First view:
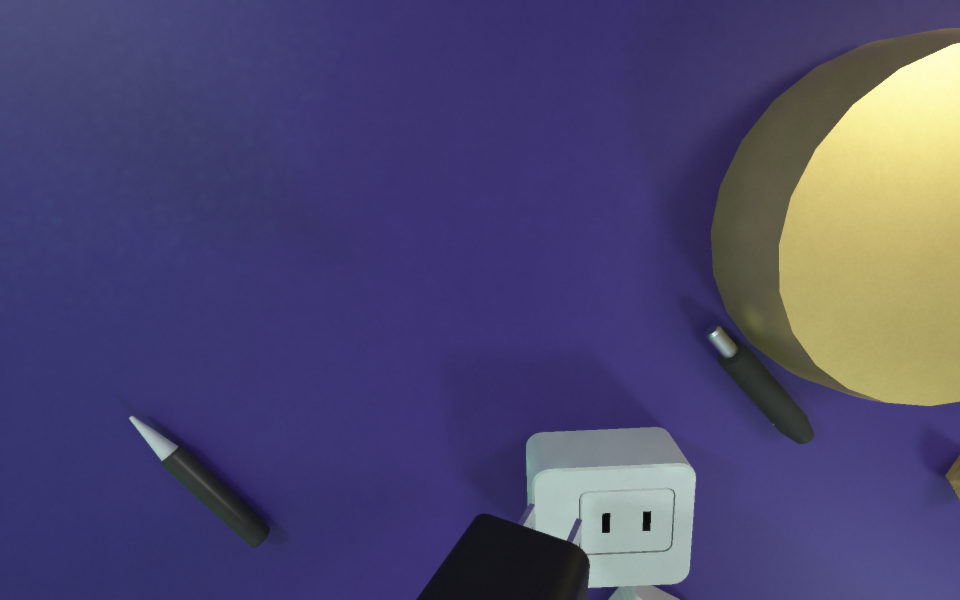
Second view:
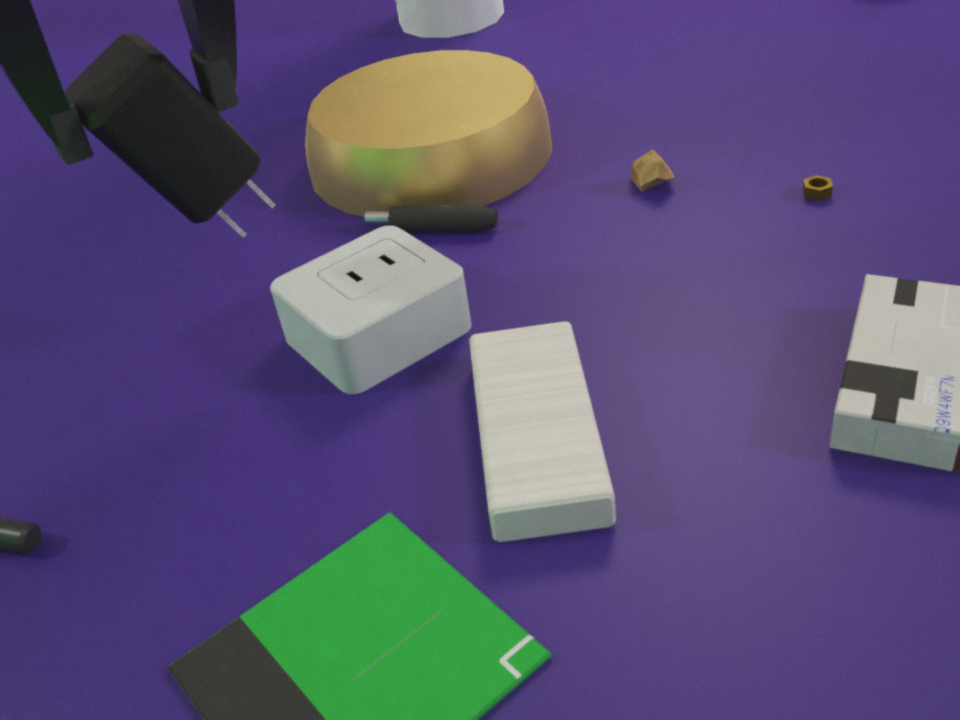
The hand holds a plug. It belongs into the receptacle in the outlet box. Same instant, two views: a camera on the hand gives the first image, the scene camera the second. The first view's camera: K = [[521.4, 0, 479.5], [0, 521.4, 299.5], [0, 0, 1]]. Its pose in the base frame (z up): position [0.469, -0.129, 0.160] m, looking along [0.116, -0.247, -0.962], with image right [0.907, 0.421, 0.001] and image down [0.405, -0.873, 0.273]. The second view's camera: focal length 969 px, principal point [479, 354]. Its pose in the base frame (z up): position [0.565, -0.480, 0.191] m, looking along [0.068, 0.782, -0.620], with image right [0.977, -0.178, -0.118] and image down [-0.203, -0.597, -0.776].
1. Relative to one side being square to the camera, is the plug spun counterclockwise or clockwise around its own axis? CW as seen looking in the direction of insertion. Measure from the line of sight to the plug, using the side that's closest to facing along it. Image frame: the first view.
counterclockwise

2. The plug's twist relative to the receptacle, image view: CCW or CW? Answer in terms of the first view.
CW

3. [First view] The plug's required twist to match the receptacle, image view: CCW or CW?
CCW

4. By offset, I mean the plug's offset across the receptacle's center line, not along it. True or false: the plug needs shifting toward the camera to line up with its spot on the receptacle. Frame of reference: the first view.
False

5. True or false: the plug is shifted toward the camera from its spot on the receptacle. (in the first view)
True

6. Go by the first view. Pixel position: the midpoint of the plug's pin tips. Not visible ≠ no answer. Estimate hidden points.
[555, 520]

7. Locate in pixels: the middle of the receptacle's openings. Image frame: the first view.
[626, 522]

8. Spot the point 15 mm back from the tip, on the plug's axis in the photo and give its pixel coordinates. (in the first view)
[535, 560]

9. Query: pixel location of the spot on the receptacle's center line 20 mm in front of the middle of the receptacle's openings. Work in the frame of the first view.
[646, 571]

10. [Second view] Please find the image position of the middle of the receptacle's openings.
[370, 268]

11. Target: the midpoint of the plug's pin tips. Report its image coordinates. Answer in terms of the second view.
[256, 218]

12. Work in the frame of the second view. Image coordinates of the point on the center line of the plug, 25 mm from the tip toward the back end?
[203, 167]

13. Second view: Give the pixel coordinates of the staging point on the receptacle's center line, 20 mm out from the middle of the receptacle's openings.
[358, 214]

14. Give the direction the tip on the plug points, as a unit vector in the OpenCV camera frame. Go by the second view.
[0.45, 0.49, 0.74]

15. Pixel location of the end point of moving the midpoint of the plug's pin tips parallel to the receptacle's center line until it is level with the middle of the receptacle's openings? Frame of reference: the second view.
[274, 277]

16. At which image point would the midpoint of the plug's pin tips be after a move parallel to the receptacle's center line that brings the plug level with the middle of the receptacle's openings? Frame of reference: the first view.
[545, 470]

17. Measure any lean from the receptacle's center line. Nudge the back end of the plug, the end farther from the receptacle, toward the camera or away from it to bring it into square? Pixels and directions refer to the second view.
Away from it

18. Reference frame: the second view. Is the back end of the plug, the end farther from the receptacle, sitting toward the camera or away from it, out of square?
Toward the camera
